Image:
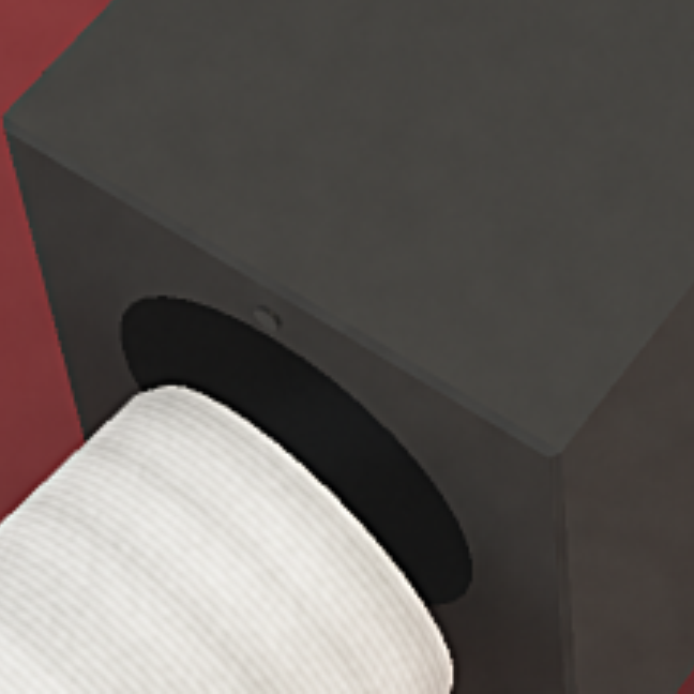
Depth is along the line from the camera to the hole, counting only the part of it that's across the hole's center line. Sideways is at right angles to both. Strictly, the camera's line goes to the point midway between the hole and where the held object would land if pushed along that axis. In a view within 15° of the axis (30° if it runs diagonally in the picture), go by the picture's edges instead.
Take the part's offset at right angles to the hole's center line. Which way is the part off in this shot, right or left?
It's off to the right.

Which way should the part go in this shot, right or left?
It should go left.

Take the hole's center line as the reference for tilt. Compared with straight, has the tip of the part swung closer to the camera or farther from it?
closer

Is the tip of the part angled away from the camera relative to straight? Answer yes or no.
no

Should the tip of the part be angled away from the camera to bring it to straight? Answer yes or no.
yes

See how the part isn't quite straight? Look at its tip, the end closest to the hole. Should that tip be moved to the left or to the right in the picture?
Left
